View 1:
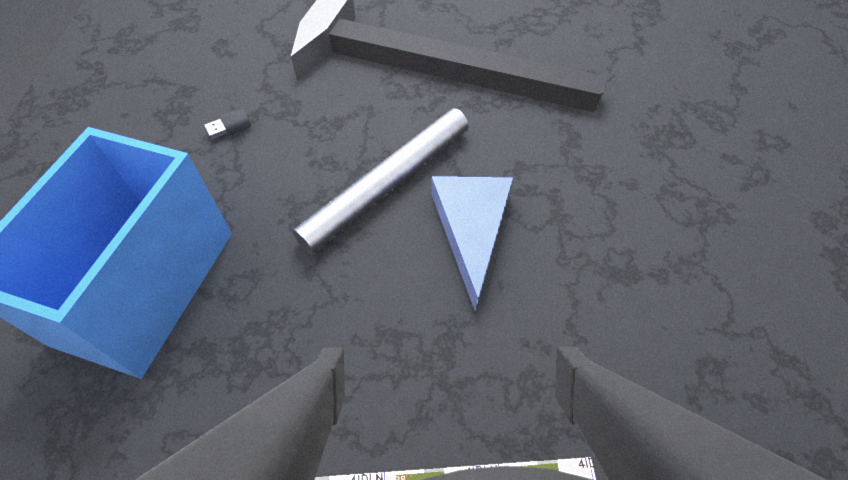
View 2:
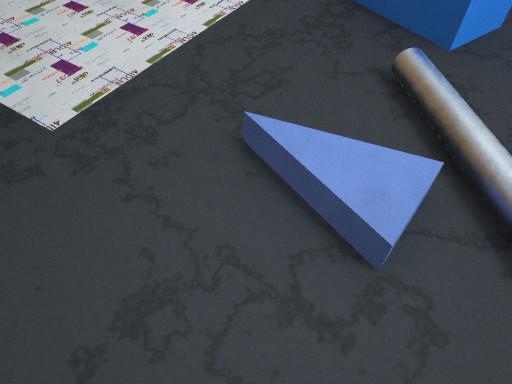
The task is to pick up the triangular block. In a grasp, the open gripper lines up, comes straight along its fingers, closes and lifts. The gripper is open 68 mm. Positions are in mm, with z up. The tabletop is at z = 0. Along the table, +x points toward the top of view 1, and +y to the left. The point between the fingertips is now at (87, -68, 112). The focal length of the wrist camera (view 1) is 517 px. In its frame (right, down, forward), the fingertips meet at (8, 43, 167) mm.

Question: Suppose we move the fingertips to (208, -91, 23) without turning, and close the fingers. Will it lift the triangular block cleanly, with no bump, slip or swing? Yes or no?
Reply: No

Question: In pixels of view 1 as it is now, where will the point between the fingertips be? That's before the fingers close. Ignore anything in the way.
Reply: (476, 222)

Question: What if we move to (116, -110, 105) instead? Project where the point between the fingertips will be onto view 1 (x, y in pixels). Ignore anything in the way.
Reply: (562, 302)

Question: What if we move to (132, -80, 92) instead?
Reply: (473, 281)
